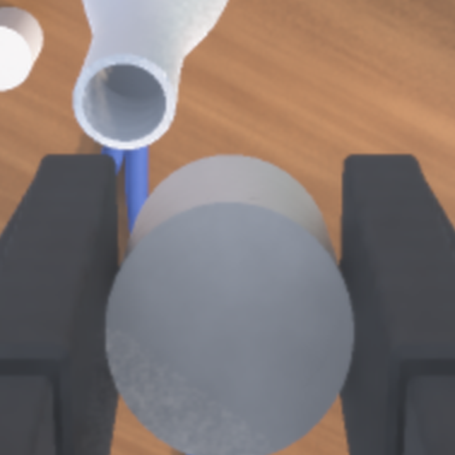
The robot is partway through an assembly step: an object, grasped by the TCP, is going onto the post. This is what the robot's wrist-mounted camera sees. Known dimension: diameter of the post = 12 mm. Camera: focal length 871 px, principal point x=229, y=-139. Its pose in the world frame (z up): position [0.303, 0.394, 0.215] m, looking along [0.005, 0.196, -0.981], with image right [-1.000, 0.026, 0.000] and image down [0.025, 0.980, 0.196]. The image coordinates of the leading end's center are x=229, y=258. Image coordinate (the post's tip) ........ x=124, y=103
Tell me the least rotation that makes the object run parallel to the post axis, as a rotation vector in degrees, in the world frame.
[-16, 0, 0]
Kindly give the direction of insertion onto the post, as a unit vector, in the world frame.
[0.00, 0.00, -1.00]
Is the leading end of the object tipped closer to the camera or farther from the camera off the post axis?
Farther
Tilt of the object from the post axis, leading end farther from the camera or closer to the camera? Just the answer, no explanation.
Farther
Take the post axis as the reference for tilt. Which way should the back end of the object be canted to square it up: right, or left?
It should be canted right.
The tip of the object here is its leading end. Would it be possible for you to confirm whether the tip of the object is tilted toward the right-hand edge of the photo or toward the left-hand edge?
It is tilted toward the right-hand edge.
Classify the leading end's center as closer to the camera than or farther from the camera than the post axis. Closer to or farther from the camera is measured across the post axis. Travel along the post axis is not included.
Closer
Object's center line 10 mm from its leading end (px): x=229, y=308
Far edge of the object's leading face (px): x=216, y=363
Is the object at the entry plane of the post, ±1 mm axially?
No
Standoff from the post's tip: 29.3 mm
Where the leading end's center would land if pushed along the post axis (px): x=229, y=96
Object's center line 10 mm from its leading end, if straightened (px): x=230, y=346
